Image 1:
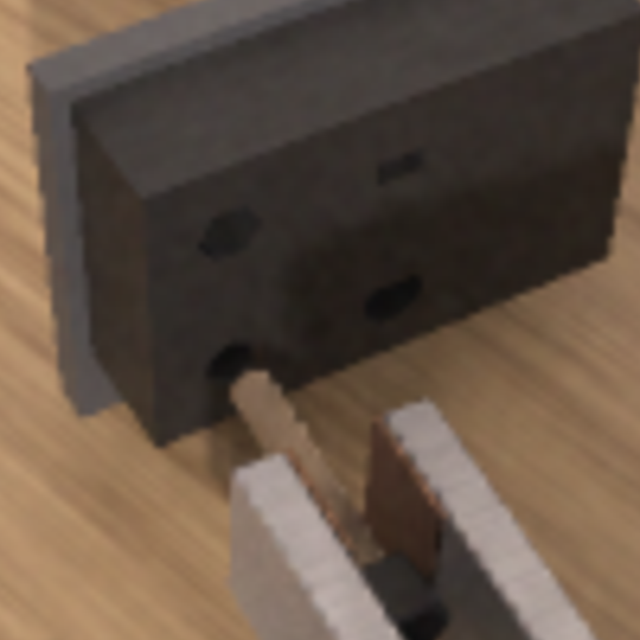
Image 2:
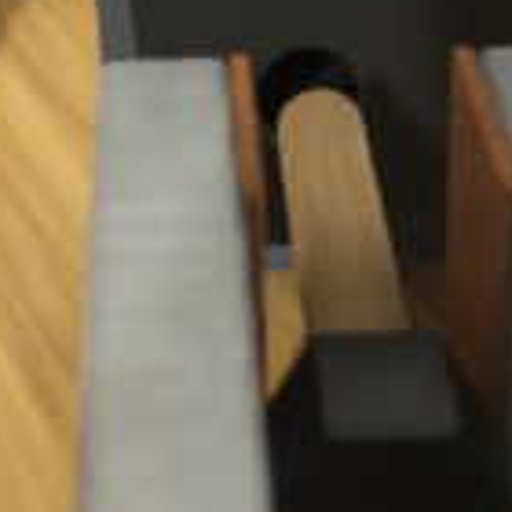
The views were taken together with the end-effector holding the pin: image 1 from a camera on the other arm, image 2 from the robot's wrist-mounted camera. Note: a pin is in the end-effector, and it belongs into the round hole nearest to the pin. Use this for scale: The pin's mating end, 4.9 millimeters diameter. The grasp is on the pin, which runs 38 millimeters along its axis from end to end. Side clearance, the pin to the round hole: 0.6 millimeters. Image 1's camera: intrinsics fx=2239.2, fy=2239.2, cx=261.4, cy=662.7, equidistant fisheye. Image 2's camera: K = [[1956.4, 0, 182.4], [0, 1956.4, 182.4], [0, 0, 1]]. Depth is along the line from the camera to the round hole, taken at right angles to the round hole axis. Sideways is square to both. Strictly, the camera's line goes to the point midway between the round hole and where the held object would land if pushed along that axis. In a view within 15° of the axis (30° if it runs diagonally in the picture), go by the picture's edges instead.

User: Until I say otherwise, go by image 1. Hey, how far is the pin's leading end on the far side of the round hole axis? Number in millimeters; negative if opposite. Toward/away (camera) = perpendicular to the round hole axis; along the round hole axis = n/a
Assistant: 0.2
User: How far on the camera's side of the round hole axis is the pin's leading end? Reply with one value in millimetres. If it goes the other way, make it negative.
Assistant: -0.2
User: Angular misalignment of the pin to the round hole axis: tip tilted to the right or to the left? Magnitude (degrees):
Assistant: 2 degrees right
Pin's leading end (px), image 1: (250, 386)
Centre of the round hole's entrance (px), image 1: (232, 363)
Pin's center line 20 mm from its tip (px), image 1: (332, 514)
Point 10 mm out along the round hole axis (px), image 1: (275, 423)
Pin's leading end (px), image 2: (319, 128)
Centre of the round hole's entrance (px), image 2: (308, 99)
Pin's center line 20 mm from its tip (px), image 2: (351, 301)
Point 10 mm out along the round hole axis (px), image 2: (329, 172)
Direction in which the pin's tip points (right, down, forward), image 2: [-0.01, -0.45, 0.89]
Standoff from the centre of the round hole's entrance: 3.9 mm
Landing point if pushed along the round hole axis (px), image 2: (311, 101)
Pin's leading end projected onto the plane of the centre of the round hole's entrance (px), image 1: (233, 363)
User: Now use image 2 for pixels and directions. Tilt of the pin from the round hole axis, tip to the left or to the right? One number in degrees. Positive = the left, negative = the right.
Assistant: -3
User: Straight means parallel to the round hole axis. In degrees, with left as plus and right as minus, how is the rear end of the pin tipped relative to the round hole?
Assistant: +3°
